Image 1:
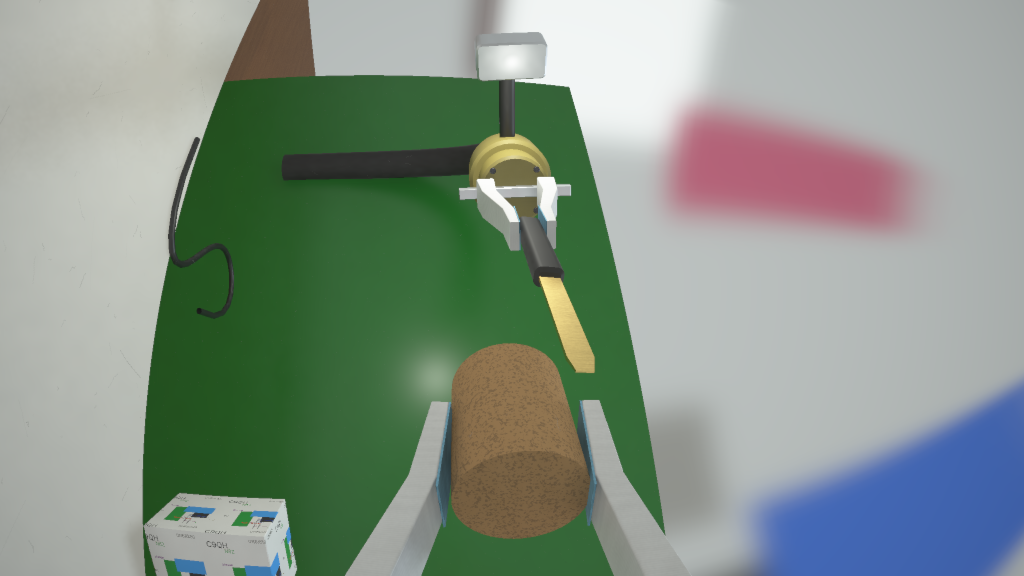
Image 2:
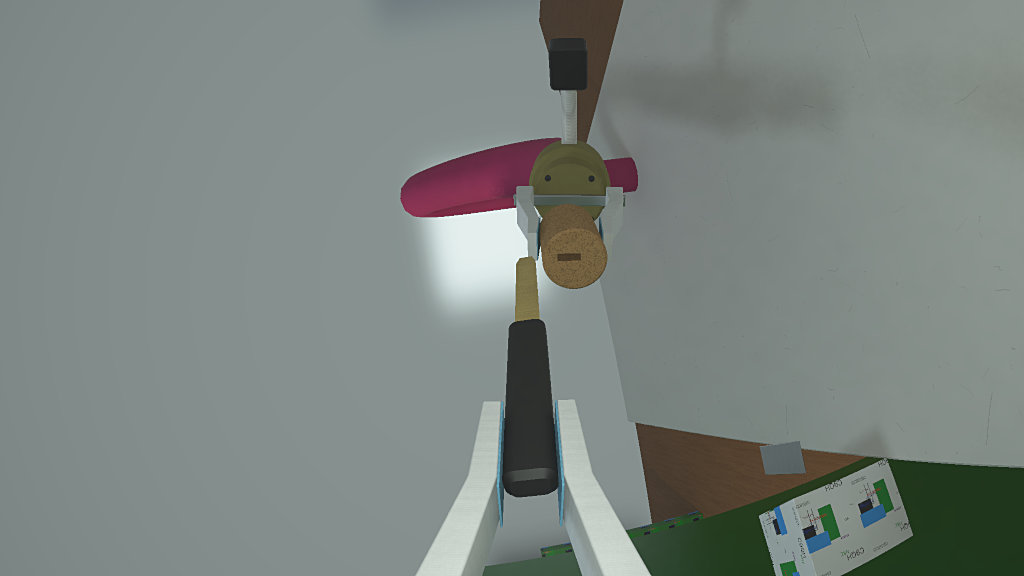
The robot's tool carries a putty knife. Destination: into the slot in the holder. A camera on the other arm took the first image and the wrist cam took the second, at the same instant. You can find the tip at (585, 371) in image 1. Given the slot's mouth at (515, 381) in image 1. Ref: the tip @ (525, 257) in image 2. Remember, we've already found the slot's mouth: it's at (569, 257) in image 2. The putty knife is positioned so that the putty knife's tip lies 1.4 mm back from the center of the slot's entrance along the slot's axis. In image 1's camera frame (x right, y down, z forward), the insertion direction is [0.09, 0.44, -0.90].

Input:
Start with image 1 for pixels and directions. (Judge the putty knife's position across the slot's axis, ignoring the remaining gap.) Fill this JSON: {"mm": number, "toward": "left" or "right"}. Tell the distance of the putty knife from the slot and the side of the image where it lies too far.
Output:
{"mm": 23.4, "toward": "right"}

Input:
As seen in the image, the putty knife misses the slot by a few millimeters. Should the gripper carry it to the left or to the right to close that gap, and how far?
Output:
To the left, 23.4 mm

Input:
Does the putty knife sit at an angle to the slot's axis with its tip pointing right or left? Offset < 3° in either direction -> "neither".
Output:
neither

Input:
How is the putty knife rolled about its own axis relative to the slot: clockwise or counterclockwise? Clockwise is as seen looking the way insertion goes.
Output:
counterclockwise

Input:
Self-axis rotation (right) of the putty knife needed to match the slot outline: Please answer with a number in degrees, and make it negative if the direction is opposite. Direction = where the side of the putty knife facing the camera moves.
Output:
-7.8

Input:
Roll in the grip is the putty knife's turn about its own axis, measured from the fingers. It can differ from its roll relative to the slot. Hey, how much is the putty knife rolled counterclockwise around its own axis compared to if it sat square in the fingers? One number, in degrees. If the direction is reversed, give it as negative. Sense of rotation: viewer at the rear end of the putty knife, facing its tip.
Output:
7.8
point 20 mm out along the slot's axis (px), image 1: (510, 349)
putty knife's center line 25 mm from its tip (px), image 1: (570, 333)
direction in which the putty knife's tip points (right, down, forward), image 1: [0.09, 0.44, -0.90]
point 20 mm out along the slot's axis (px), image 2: (573, 272)
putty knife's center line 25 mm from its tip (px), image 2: (526, 277)
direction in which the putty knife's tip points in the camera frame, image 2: [0.02, -0.44, 0.90]
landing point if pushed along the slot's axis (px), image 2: (525, 256)
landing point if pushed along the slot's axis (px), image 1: (586, 374)

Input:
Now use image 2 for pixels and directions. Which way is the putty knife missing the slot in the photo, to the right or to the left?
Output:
It's missing it to the left.

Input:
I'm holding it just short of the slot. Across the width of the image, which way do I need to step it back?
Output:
To the right.
